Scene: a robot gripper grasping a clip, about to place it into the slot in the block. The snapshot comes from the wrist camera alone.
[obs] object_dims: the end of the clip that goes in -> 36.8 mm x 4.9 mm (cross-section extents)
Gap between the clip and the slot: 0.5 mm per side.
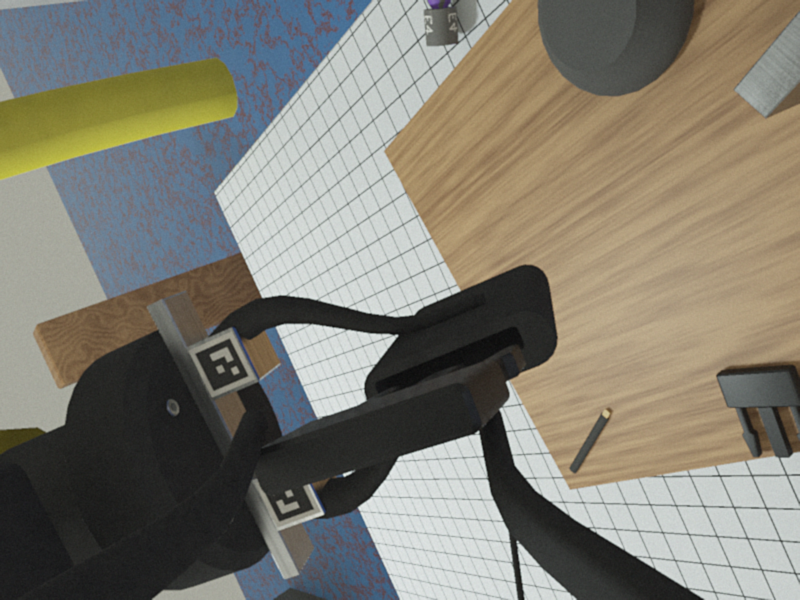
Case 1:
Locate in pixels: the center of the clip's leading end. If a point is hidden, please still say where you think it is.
(453,378)
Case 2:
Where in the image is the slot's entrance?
(447,365)
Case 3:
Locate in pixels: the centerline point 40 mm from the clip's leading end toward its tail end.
(380,427)
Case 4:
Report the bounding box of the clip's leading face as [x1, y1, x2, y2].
[385, 343, 526, 410]
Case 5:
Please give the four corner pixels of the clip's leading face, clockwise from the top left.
(385,389), (518,343), (526,365), (392,410)
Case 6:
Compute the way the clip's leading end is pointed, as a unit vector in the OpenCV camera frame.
[0.36, -0.10, 0.93]
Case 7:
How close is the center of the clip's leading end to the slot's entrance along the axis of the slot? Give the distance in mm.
13 mm
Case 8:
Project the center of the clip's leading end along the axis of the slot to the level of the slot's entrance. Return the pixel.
(459,361)
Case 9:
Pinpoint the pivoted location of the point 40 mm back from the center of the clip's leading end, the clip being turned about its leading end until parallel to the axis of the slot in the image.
(426,450)
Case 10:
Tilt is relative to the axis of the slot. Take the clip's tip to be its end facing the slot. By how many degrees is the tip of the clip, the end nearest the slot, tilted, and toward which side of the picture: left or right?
12° to the right
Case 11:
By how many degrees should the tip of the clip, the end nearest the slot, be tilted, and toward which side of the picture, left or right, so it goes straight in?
12° to the left
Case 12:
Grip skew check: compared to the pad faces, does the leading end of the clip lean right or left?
Right
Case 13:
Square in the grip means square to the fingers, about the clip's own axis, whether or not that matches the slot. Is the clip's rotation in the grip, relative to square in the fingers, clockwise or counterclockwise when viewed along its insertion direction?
Counterclockwise
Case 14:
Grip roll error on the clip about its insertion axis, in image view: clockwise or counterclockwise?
counterclockwise
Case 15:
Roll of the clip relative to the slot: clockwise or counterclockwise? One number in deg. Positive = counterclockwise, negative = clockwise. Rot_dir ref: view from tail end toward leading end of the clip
-1
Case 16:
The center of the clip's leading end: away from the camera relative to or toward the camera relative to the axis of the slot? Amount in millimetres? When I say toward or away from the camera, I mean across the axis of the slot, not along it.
Toward, 2 mm
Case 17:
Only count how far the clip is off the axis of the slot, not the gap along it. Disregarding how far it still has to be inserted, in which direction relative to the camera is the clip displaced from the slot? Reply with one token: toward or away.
toward
